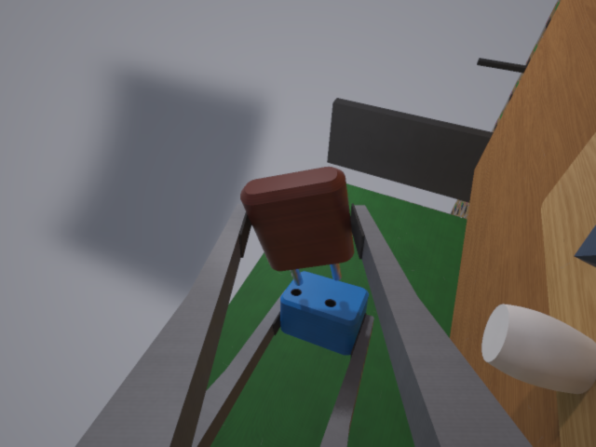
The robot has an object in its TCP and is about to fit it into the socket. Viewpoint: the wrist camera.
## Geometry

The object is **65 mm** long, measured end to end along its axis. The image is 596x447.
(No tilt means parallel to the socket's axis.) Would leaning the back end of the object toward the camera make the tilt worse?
Yes

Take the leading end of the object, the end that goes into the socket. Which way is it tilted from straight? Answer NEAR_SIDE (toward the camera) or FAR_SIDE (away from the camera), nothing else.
FAR_SIDE

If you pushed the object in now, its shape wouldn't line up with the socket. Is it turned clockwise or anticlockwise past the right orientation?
It's turned anticlockwise past it.

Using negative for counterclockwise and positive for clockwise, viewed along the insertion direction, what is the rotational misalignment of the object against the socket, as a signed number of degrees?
-24.6°

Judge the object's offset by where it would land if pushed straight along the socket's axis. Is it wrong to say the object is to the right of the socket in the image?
No

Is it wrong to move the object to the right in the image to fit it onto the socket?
Yes

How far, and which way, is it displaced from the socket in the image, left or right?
2.1 mm right

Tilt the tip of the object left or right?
Left

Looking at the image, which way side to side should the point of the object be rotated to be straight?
Left

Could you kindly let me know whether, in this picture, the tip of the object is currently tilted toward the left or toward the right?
The tip is tilted toward the right.
